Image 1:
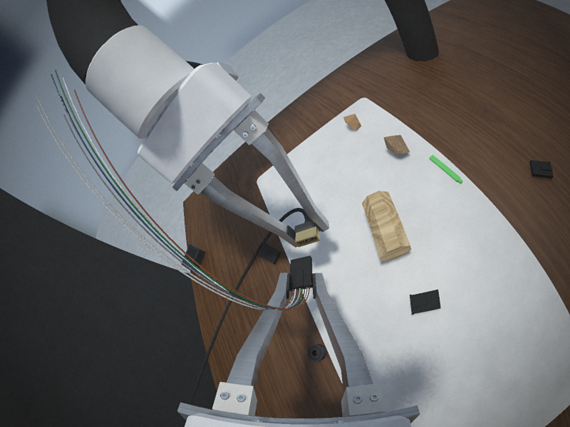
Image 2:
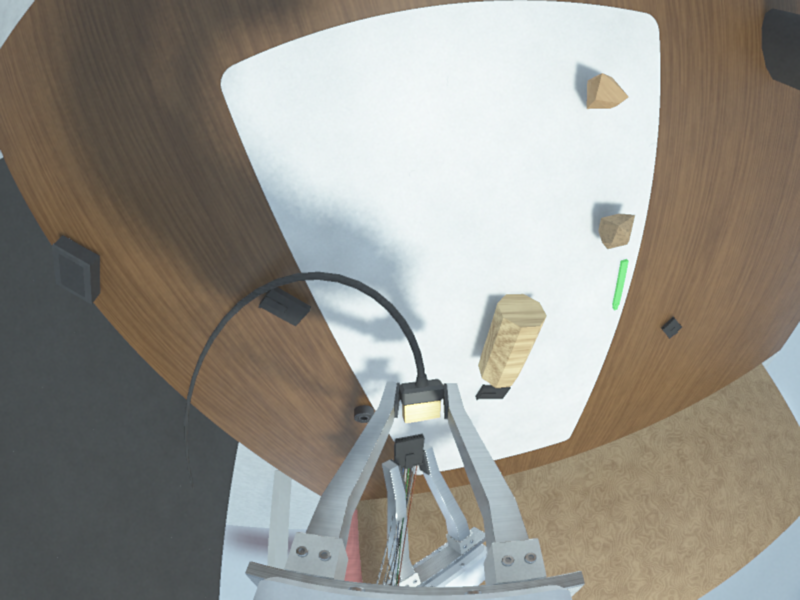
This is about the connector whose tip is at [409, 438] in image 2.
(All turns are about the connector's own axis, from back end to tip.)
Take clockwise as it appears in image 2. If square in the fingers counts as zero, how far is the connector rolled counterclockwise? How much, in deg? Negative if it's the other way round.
-20.8

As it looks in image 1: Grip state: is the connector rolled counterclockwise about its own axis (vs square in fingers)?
yes

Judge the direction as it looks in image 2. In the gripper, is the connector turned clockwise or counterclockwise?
clockwise
